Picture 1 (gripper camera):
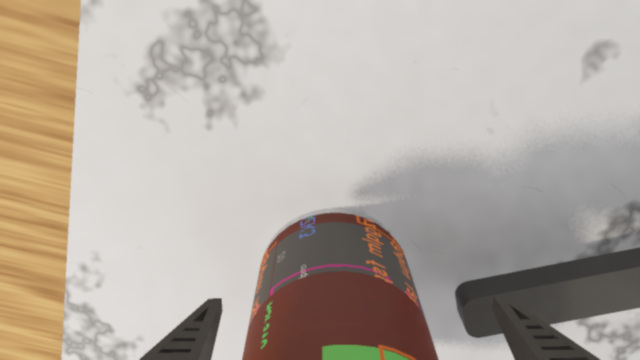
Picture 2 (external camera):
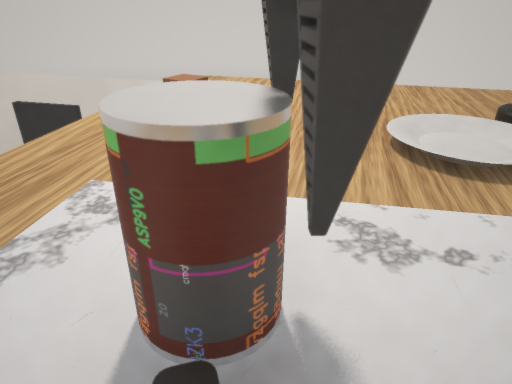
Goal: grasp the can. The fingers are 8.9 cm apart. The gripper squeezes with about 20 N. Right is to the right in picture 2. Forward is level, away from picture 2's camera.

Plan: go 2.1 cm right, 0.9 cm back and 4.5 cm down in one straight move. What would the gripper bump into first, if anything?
Nothing
